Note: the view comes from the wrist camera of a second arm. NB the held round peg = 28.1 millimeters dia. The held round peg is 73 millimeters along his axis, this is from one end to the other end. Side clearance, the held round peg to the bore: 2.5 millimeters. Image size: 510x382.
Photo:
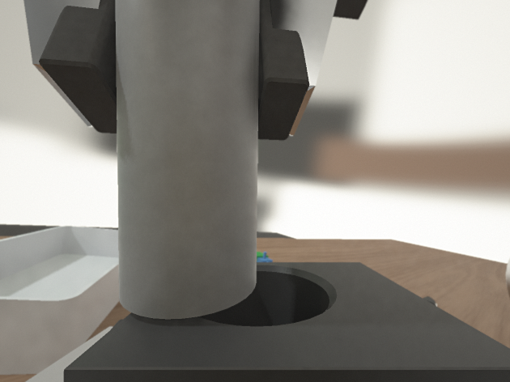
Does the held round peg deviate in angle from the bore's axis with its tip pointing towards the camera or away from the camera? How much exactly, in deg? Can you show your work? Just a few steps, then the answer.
Tip at (193, 281)
50 mm back along its center line: (193, 52)
If it were straight, that would be at (195, 63)
The difference has a component of 11.7 px towards the camera
At about 3.0 px/mm, that's 11.7 / 3.0 = 3.9 mm
Its back end leans asin(3.9 / 50) = 4° that way, so its tip points away from the camera
Final answer: away, 4°

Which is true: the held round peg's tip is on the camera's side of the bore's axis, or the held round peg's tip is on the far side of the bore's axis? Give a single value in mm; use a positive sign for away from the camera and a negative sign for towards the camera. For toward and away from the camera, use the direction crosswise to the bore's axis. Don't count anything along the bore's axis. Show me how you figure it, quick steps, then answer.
Tip at (193, 281), bore at (257, 285)
Gap along the axis ≈ 2.2 mm
Pushed straight in, it lands at (193, 291)
Its miss has a component of 3.1 px towards the camera
Scale that way ≈ 1.62 px/mm
Offset = 3.1 / 1.62 = 1.9 mm
Final answer: -1.9
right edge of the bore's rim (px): (322, 281)
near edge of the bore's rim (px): (271, 320)
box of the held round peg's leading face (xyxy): [119, 261, 255, 318]
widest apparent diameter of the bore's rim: 143 px
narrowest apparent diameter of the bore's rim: 55 px
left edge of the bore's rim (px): (186, 289)
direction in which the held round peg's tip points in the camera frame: [-0.01, 1.00, 0.04]
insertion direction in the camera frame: [0.00, 1.00, -0.04]
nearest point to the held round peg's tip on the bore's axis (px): (257, 275)
